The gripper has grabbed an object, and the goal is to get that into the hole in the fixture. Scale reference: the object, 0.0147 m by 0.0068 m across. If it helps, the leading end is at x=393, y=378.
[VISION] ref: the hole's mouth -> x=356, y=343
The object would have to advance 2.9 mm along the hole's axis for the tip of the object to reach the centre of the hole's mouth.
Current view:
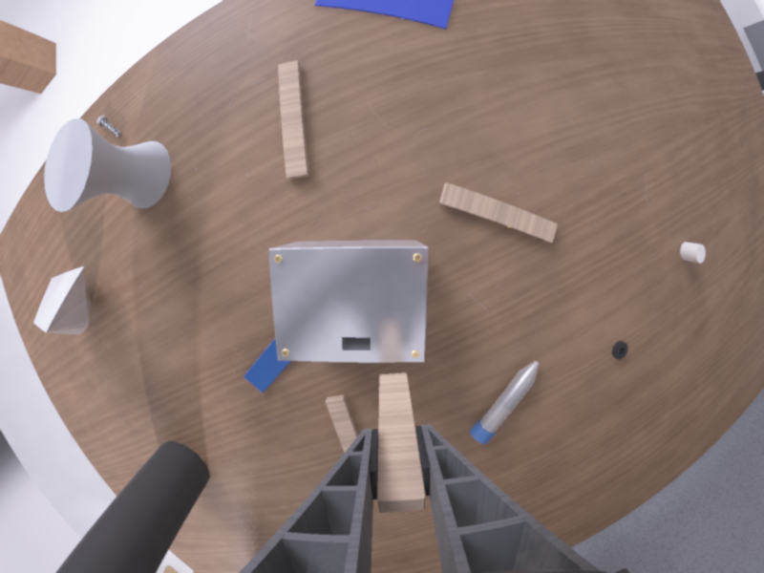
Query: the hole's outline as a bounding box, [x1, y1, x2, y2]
[341, 337, 370, 350]

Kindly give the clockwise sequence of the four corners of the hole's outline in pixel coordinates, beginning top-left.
x=341, y=337, x=370, y=337, x=370, y=350, x=342, y=350

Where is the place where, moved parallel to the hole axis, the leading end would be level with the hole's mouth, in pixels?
x=393, y=376

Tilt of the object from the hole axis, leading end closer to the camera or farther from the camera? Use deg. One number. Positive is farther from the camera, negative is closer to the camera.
0

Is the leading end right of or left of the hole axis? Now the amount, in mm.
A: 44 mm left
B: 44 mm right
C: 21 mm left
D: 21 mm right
D

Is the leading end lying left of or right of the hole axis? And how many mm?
right, 21 mm

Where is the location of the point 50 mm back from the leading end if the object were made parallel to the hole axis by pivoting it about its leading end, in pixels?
x=397, y=433

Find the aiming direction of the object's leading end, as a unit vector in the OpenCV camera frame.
[0.00, -0.20, 0.98]

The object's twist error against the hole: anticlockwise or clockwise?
The twist error is anticlockwise.

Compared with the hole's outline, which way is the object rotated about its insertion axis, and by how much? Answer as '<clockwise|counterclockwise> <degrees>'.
counterclockwise 4

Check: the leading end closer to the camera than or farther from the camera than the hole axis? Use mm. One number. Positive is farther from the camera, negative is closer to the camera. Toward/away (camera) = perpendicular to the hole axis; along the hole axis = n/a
+19

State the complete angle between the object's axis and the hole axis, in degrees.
0 degrees
